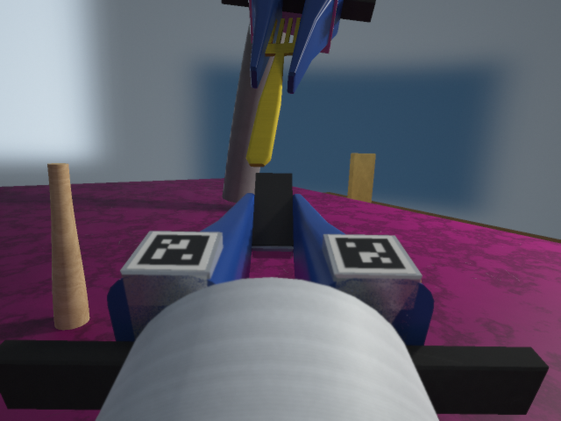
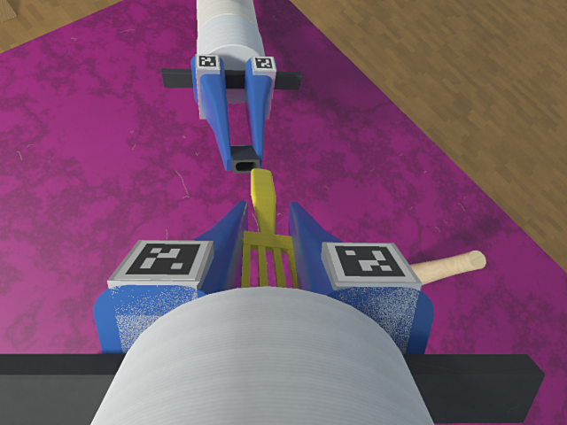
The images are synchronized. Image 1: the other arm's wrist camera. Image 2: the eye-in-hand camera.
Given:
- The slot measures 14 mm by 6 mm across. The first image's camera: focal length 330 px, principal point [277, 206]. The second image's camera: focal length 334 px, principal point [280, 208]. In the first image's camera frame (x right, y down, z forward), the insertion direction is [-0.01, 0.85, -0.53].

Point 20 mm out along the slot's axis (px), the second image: [250, 176]
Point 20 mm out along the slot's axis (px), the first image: [274, 146]
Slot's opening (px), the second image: [246, 166]
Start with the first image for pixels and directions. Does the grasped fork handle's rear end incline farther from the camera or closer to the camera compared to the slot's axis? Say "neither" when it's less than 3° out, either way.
neither
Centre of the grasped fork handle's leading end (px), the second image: [261, 171]
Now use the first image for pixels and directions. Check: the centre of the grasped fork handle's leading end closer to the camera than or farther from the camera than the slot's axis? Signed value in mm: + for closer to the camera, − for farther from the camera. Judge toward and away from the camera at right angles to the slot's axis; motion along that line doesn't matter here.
-1
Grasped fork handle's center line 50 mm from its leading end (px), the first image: [271, 94]
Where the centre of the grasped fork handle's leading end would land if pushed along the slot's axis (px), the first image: [256, 179]
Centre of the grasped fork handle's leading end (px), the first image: [256, 165]
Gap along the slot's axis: 8 mm
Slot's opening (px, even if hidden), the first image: [273, 178]
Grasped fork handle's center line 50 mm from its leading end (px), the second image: [264, 201]
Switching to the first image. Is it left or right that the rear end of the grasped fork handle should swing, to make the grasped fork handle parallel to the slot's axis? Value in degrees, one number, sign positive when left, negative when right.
7.0
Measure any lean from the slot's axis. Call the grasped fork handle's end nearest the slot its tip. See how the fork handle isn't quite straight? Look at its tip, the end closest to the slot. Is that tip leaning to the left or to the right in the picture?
Left
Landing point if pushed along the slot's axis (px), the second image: [259, 167]
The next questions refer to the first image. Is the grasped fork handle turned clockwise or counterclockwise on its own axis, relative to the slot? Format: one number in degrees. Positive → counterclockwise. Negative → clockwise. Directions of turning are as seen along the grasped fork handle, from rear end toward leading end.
-8.4
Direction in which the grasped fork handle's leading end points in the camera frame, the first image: [-0.13, 0.85, -0.50]
